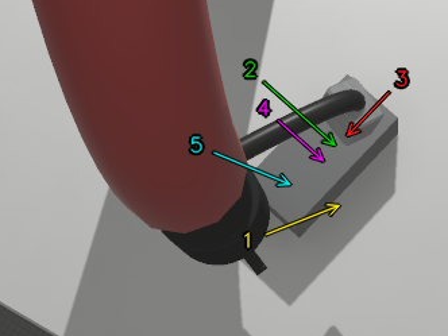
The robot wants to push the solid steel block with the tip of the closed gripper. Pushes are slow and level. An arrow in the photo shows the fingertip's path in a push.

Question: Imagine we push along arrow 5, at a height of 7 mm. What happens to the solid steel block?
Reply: It slides, and turns counterclockwise by about 30° (seen from above).
